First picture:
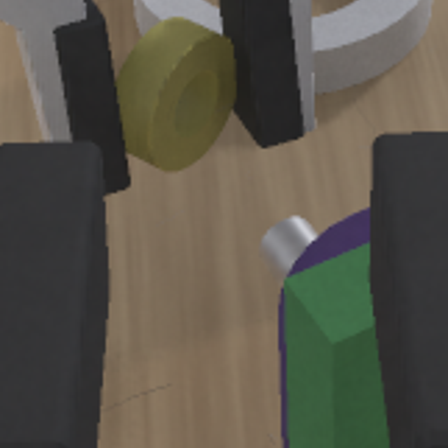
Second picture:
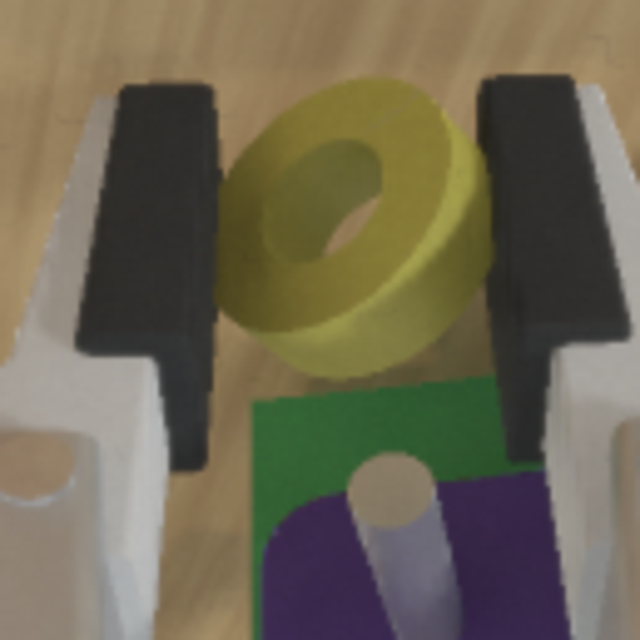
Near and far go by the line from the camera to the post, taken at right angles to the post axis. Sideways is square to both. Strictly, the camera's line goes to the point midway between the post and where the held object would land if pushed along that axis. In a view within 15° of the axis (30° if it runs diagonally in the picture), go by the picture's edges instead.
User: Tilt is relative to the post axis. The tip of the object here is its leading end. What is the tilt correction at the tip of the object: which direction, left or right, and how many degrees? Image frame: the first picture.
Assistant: Left, 22°

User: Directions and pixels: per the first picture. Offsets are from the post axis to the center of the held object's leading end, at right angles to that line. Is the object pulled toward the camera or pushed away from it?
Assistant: pushed

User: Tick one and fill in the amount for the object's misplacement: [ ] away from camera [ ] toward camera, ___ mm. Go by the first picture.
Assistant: Away from camera, 4 mm

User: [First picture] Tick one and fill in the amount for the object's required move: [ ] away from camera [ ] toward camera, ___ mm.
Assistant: Toward camera, 4 mm

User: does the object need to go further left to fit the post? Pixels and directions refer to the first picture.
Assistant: yes
